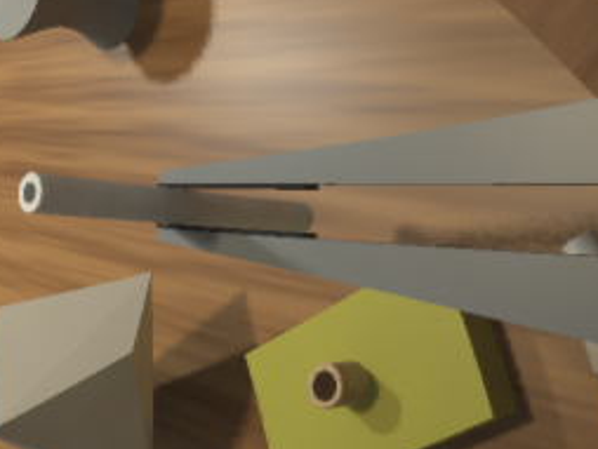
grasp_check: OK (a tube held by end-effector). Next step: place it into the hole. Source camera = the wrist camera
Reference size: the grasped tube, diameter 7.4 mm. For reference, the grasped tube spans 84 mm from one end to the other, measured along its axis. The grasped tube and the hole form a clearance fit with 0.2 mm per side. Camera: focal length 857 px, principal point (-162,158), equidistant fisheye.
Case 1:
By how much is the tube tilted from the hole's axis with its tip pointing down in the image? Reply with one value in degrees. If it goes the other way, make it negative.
-1
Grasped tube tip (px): (301,218)
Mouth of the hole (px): (324,386)
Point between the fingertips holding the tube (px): (164,206)
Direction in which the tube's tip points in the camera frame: [0.92, 0.10, 0.38]
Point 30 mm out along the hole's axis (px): (245,395)
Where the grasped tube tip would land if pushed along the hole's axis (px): (319,219)
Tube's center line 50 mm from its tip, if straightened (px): (153,203)
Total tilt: 3°
